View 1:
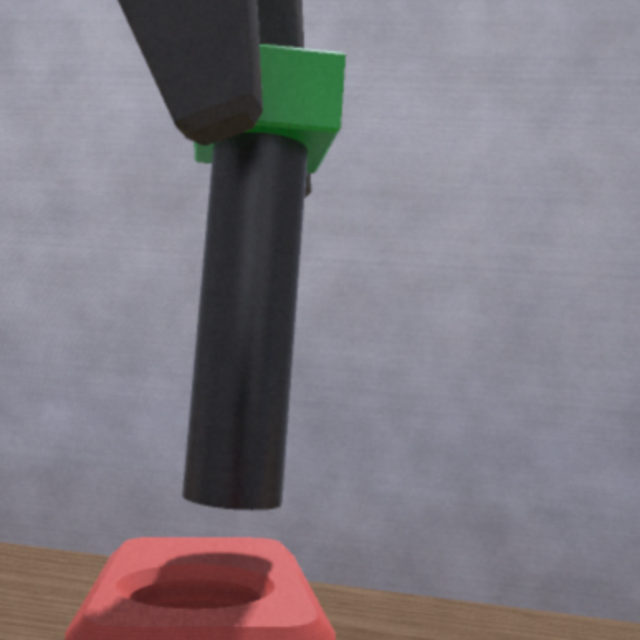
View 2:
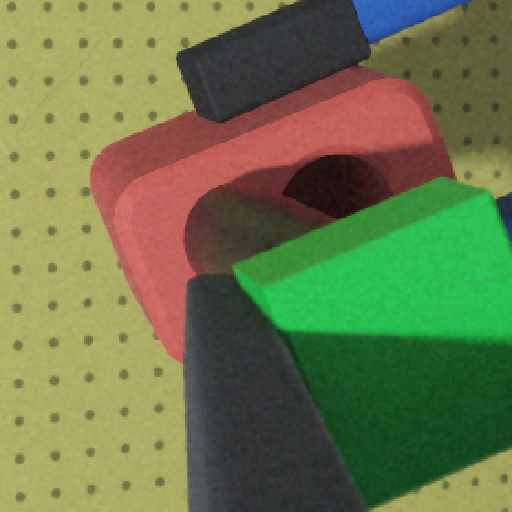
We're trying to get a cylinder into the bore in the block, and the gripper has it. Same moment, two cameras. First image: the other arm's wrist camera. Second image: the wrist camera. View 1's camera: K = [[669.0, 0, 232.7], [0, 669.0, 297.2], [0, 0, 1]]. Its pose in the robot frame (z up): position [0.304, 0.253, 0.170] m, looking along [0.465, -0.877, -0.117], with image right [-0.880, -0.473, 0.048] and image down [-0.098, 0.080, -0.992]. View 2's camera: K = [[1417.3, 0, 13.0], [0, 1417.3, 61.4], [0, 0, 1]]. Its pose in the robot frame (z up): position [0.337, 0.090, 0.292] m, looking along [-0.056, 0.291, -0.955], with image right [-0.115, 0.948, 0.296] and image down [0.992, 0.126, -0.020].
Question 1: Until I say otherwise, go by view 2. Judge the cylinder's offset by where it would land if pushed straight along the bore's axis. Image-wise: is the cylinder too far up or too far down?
Too far down
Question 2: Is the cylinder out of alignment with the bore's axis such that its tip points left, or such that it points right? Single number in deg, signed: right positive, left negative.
-0.7
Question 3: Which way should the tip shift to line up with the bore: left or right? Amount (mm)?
right, 15.2 mm
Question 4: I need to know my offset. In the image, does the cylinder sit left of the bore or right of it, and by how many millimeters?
Left of it, 15.2 mm
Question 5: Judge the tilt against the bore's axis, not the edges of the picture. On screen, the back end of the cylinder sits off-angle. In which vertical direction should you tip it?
Down
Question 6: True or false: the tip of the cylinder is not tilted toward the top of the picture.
True
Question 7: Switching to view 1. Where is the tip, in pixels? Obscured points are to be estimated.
(232, 499)
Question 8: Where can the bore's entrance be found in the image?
(195, 584)
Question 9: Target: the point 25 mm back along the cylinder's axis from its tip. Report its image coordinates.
(246, 325)
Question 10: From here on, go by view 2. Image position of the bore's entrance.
(340, 215)
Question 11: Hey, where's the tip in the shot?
(239, 238)
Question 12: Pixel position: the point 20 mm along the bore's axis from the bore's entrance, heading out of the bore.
(391, 251)
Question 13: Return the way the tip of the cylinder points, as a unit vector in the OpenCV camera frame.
[-0.08, -0.03, 1.00]
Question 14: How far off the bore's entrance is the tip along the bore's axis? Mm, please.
7.7 mm
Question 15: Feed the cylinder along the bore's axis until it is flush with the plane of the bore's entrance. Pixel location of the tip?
(226, 224)
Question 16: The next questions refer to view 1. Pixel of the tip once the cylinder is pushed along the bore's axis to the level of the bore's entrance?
(231, 555)
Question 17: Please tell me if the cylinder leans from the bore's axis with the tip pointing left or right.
left
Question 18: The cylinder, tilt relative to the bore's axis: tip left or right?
left
